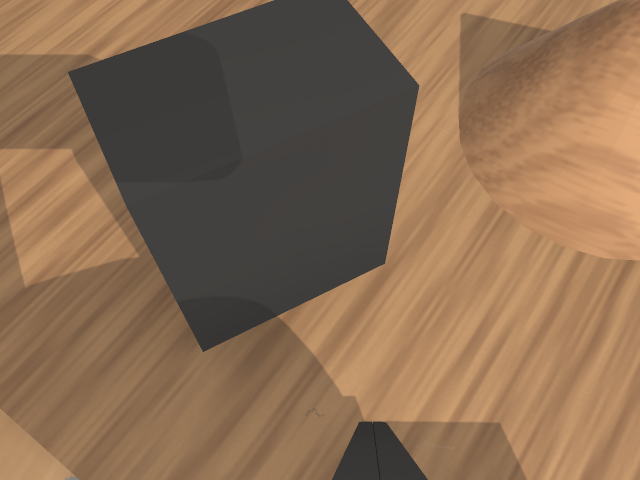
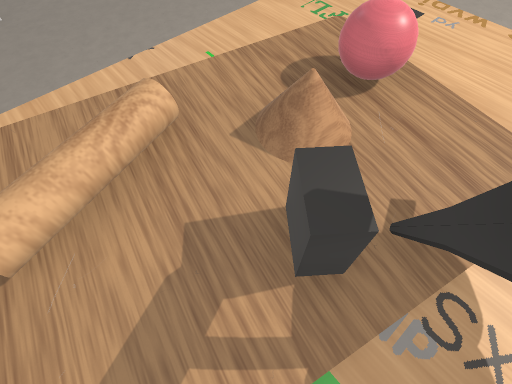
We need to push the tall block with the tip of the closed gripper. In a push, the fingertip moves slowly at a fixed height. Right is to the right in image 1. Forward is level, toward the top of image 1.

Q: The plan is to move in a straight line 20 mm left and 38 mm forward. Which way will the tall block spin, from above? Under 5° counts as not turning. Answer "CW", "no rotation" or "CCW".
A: no rotation
